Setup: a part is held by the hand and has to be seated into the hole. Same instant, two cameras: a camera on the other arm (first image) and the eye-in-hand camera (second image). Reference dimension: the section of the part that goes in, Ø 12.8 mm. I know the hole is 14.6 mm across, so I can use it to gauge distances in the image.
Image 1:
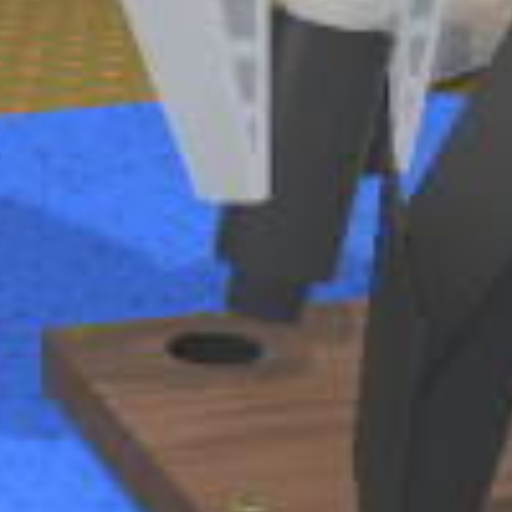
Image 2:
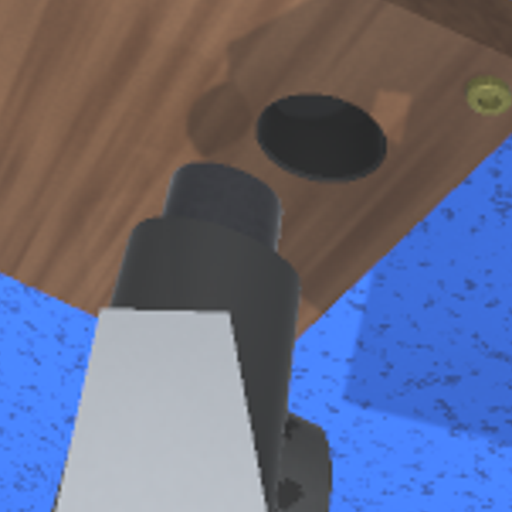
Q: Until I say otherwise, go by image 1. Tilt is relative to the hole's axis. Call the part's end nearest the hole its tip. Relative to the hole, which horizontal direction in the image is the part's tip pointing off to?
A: Left
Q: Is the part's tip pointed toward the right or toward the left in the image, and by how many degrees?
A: Toward the left, 9°
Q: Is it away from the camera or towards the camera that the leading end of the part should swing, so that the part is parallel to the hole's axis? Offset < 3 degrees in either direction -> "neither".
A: Away
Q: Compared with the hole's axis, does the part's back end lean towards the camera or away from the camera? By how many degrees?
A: Away, 4 degrees
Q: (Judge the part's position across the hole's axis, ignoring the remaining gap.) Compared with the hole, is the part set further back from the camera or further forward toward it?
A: Further forward
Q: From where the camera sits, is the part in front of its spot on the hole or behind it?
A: in front
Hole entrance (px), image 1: (214, 348)
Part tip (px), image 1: (263, 312)
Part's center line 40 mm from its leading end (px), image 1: (325, 37)
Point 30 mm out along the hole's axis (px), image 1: (223, 155)
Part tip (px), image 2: (226, 191)
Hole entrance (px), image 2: (319, 139)
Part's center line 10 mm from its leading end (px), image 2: (206, 291)
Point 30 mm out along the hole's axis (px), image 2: (309, 451)
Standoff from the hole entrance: 8.7 mm
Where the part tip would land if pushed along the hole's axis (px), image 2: (236, 124)
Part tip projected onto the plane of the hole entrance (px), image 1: (260, 366)
